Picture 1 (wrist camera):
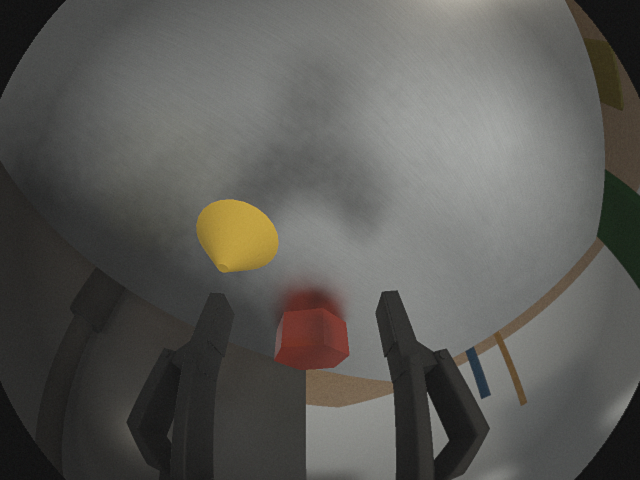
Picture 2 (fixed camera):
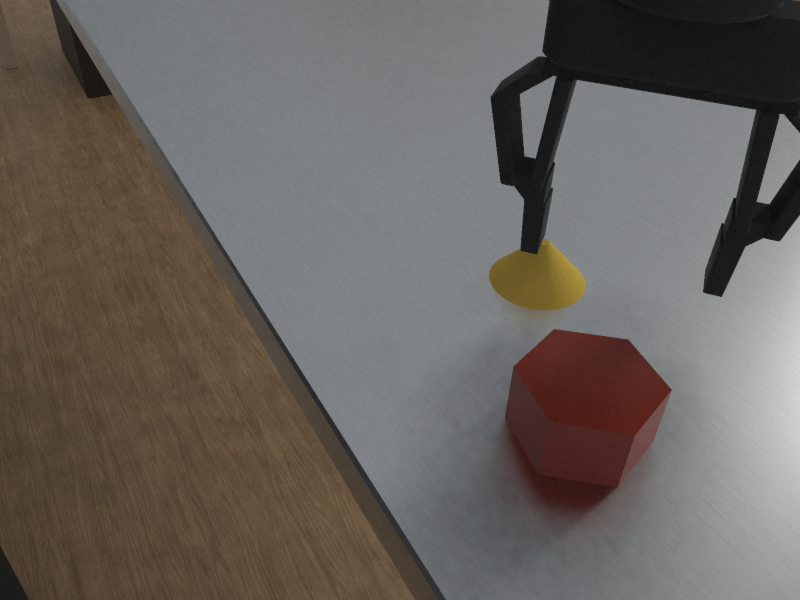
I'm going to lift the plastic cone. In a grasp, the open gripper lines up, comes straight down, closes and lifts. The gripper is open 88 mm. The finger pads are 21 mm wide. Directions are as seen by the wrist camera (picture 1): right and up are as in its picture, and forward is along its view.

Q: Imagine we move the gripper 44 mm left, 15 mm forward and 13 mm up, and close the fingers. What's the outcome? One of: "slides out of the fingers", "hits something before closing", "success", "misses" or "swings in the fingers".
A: slides out of the fingers

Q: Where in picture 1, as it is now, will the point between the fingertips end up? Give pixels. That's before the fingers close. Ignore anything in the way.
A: (237, 277)

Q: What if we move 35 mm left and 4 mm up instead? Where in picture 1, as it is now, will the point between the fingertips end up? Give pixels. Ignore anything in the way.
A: (242, 296)

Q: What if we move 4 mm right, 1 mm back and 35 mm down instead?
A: (309, 359)

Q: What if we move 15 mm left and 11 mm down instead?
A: (276, 322)

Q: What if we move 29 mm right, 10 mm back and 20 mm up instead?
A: (356, 274)

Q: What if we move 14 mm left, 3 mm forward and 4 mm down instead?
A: (279, 310)

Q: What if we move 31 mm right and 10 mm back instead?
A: (360, 311)
